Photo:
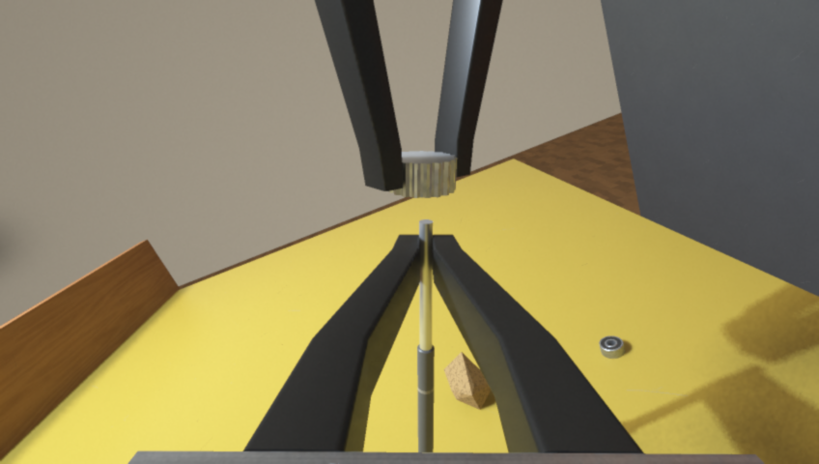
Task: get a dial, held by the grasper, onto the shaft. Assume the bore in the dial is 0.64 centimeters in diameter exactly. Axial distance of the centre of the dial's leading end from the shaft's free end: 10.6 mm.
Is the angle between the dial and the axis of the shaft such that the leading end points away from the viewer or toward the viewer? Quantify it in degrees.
1 deg away
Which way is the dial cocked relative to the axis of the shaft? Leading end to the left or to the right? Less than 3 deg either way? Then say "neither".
neither
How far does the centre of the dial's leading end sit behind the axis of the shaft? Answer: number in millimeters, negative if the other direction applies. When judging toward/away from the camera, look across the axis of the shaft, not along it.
17.0
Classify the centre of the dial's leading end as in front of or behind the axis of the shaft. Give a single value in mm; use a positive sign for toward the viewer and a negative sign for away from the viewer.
-17.0
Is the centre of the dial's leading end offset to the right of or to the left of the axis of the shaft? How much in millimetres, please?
2.1 mm left
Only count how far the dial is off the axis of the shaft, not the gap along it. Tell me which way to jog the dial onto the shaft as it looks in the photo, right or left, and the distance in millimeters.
Right, 2.1 millimeters
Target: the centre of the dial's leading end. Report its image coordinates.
[421, 188]
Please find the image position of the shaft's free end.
[426, 221]
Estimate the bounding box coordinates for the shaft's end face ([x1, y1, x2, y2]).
[419, 219, 432, 223]
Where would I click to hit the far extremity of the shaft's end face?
[425, 219]
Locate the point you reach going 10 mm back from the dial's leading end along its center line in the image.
[421, 167]
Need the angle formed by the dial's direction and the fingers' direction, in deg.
3
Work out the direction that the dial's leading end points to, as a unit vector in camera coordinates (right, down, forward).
[-0.01, 0.93, 0.36]
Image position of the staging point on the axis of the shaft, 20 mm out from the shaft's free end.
[426, 176]
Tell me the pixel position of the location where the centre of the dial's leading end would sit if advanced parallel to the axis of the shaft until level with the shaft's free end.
[421, 210]
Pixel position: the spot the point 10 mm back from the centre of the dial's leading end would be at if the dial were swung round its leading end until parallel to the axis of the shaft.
[421, 167]
